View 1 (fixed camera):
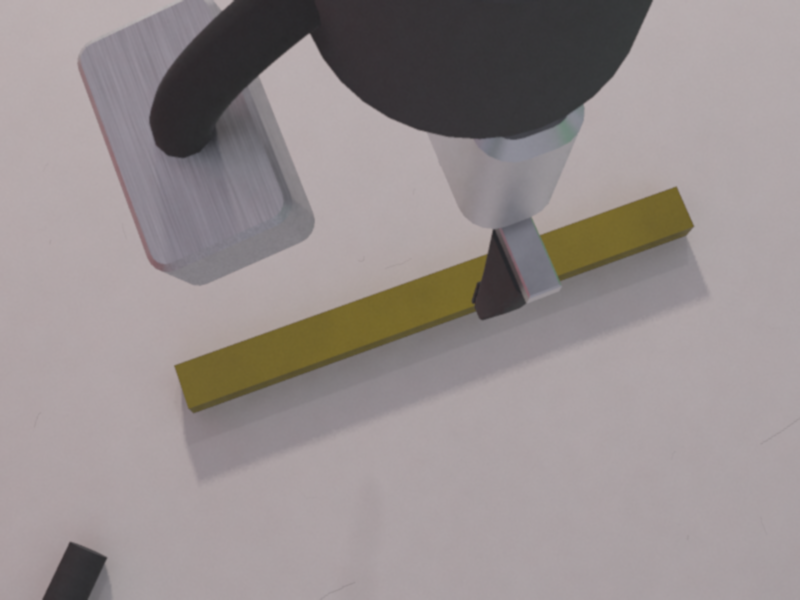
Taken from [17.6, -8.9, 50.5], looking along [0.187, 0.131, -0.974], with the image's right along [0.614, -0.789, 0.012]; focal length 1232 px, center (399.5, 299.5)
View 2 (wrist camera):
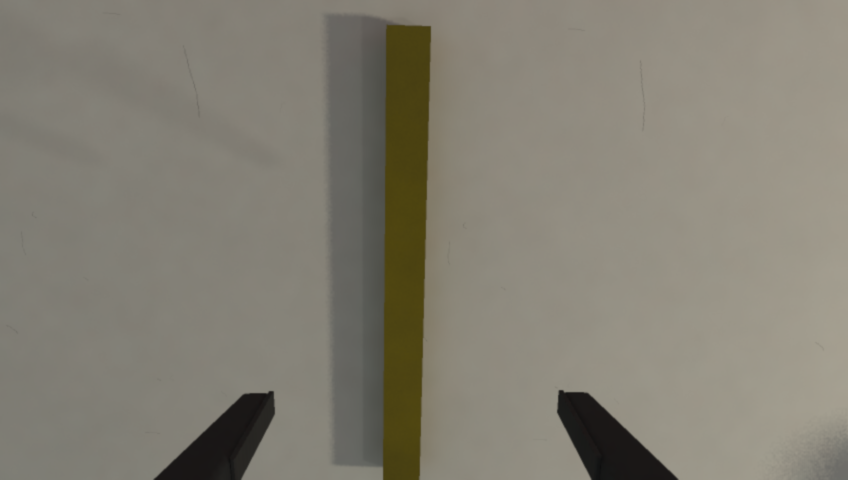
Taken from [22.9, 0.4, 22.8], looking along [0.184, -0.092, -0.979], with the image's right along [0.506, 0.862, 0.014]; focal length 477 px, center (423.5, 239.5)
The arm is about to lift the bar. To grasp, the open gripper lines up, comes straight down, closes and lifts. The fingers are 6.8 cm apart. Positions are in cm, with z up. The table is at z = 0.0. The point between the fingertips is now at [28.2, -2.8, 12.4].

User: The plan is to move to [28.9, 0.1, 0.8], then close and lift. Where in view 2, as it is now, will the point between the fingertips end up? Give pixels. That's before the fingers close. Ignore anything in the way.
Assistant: [477, 253]

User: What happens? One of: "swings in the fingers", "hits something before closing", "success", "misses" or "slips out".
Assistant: hits something before closing
